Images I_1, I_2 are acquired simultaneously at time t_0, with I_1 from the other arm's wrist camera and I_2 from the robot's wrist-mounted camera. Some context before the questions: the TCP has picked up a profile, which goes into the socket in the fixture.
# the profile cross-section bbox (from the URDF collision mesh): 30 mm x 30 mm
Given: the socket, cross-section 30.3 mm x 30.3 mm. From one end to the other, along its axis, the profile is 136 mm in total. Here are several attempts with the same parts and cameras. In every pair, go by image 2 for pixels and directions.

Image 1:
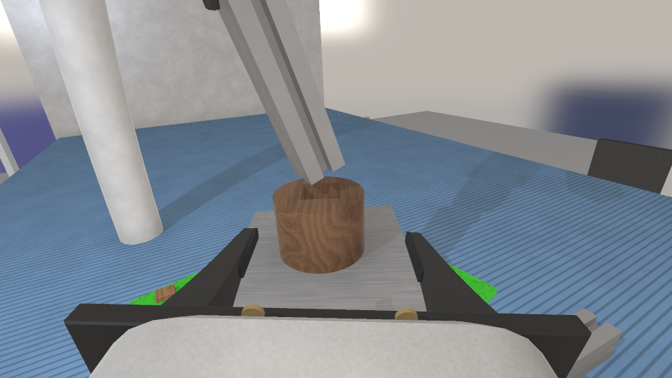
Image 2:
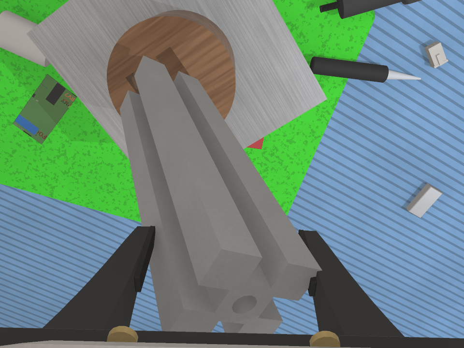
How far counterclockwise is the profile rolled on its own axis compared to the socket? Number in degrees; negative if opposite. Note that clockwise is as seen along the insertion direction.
+29

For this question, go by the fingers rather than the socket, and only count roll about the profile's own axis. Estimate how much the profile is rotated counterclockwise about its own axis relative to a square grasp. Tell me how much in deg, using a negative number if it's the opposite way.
-28

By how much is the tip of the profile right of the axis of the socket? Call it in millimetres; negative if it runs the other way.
0
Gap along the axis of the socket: 18 mm

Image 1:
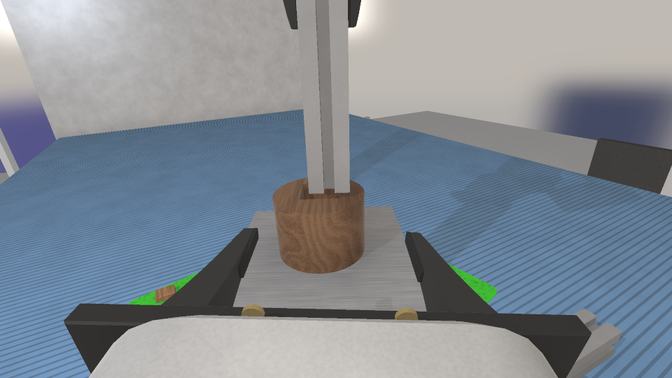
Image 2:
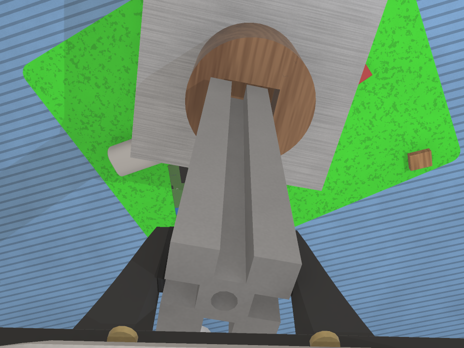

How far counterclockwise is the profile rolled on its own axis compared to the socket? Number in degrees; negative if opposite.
-1

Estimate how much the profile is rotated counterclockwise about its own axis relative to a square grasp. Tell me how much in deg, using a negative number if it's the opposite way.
-10

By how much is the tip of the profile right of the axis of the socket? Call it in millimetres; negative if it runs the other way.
-7
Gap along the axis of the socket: 4 mm

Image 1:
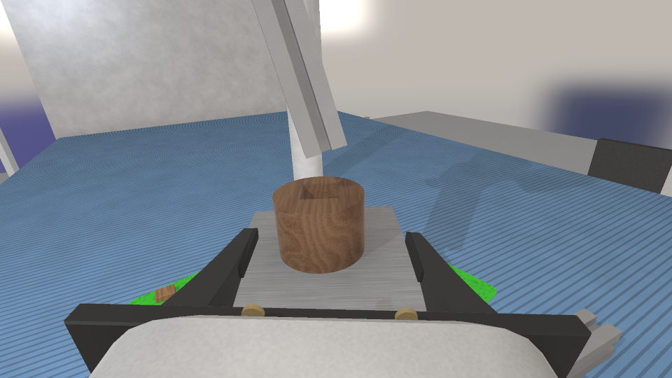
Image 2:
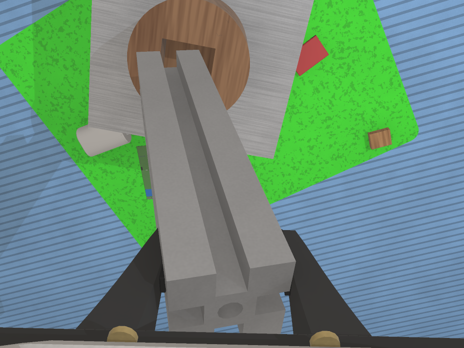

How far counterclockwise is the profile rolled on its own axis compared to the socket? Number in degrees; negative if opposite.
+9

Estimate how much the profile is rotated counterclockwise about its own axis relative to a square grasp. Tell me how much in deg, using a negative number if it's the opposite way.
-1

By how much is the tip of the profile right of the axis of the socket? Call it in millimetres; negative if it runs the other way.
-4
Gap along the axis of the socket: 33 mm

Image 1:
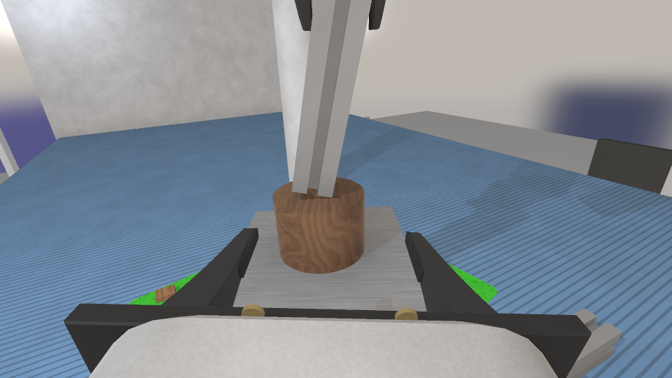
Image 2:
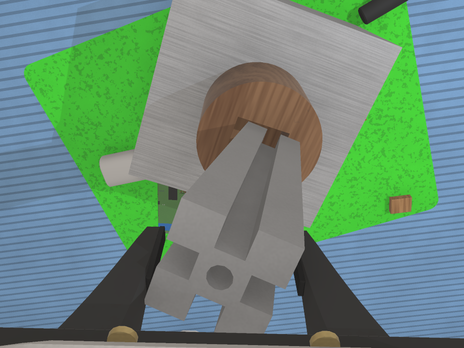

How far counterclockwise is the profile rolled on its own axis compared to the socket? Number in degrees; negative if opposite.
-1

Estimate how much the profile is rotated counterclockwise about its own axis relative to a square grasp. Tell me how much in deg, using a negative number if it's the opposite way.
-19

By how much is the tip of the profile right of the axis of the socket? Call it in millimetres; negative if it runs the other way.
+5
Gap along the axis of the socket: 5 mm

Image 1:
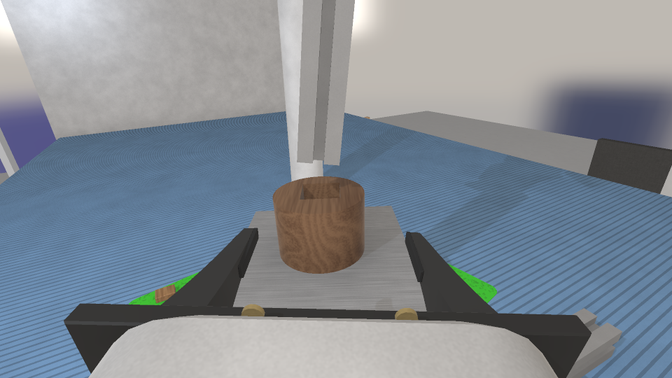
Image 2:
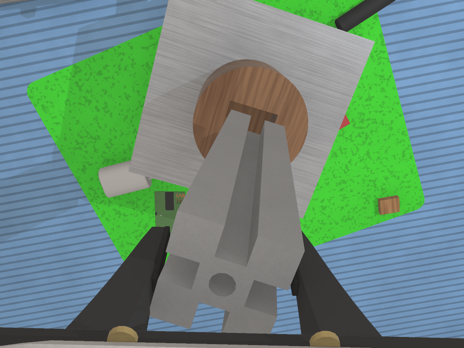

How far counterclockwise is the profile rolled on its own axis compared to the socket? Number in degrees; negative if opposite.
0

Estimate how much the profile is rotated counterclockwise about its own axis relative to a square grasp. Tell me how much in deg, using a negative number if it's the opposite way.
-15

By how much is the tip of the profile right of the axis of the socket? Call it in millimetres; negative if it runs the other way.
0
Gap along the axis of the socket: 27 mm
